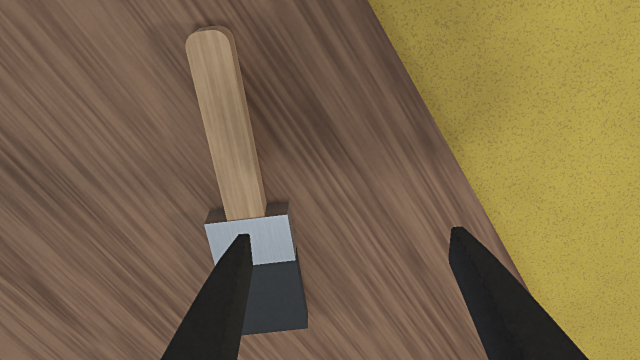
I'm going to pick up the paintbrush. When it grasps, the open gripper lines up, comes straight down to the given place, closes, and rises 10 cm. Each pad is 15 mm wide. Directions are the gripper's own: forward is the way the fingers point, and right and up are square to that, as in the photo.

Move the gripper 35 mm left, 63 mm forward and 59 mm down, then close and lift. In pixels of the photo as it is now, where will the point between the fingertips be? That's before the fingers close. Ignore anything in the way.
(275, 276)

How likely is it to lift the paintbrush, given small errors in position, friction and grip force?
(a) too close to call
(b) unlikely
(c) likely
c

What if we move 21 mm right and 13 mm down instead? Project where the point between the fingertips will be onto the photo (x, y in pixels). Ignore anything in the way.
(409, 275)

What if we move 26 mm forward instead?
(345, 210)

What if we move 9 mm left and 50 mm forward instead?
(322, 184)

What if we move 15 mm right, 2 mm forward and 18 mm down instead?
(391, 283)
